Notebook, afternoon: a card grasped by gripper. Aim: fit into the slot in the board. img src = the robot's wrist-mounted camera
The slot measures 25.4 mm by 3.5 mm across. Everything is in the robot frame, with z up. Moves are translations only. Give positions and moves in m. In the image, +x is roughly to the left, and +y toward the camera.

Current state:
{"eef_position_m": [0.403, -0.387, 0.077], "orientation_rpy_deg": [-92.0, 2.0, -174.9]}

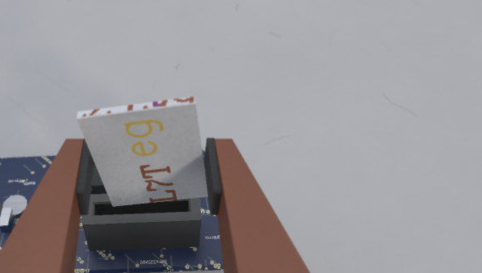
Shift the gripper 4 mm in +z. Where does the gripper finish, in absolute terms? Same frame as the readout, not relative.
[0.403, -0.387, 0.081]

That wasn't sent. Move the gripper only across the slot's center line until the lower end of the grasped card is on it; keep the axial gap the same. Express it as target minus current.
[0.005, -0.003, 0.000]
